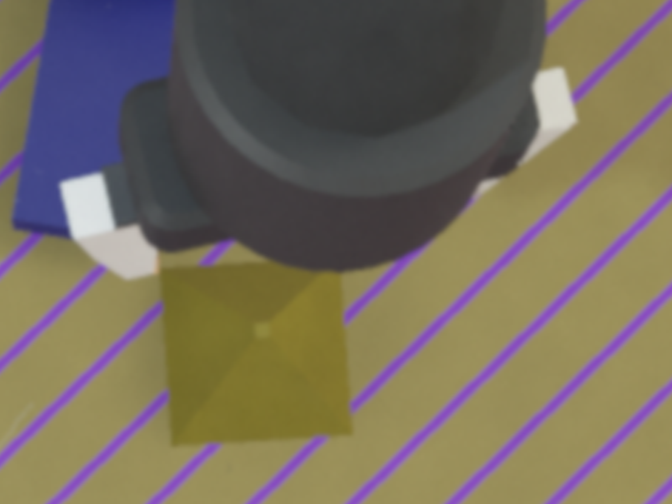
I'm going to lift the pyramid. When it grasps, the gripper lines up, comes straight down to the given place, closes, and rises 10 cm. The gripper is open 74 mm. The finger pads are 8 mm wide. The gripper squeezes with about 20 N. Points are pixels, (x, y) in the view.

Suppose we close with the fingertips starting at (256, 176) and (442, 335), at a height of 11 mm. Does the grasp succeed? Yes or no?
No
